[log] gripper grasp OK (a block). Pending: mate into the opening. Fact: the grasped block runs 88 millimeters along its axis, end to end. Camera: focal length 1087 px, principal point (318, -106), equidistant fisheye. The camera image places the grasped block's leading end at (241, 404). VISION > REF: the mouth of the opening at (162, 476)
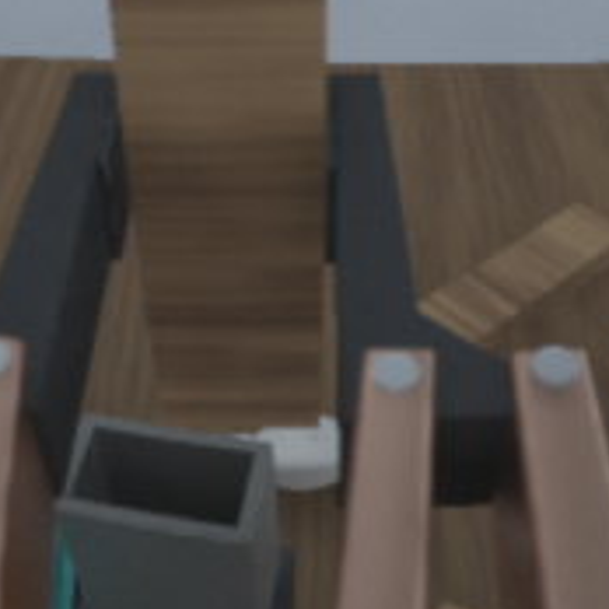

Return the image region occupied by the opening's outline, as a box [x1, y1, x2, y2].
[67, 425, 255, 528]

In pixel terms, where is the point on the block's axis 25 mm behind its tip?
(235, 307)

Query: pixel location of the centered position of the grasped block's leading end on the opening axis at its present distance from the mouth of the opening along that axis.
(145, 385)

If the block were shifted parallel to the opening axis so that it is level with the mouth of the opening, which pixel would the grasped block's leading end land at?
(249, 493)

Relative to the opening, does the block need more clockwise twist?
Yes.

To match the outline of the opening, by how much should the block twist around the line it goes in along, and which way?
Clockwise, 10°.

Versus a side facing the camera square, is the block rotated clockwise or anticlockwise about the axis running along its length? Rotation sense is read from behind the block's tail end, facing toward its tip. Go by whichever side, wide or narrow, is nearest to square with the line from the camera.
Clockwise

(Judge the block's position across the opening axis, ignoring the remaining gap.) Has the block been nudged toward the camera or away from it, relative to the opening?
Toward it

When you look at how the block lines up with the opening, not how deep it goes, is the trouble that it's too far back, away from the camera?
No

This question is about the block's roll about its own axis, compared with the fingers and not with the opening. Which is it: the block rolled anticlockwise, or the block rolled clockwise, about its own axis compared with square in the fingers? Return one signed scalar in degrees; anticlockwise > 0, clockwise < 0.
2
